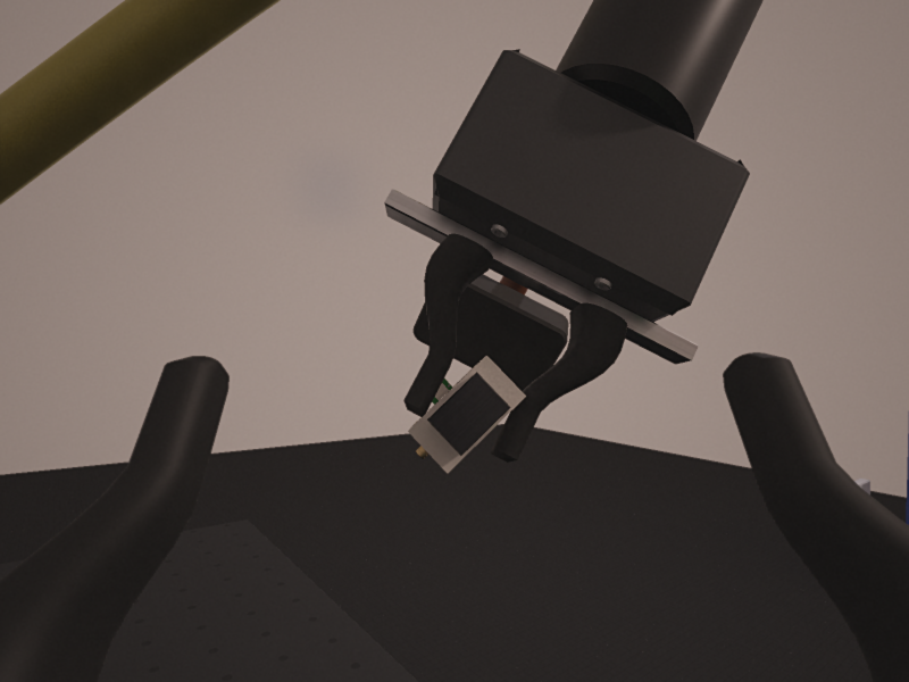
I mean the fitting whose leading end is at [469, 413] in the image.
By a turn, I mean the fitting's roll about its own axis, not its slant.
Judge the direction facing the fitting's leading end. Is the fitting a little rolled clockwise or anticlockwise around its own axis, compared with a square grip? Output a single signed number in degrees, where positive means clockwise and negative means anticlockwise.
19
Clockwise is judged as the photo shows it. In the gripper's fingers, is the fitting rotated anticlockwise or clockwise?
clockwise
